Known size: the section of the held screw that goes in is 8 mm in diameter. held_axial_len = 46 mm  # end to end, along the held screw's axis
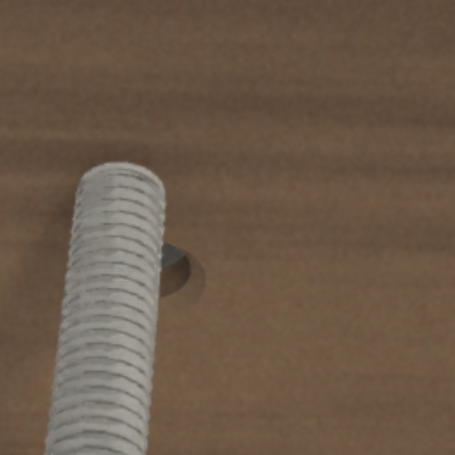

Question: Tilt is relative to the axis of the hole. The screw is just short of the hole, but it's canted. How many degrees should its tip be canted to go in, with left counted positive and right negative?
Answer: +4°
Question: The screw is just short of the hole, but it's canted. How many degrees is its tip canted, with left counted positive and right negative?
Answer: -4°
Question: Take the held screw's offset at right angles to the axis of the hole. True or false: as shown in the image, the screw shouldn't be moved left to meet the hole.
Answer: True
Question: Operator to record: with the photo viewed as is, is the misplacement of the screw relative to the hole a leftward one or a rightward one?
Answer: Leftward
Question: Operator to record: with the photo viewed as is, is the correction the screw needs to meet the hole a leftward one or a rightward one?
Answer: Rightward
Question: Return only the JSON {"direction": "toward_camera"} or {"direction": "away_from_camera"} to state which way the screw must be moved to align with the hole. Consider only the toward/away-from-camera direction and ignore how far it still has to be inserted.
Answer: {"direction": "away_from_camera"}
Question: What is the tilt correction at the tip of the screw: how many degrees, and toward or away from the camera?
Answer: 4° away from the camera
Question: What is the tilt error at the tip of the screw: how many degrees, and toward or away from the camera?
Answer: 4° toward the camera
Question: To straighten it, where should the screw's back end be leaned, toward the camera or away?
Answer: It should be leaned toward the camera.
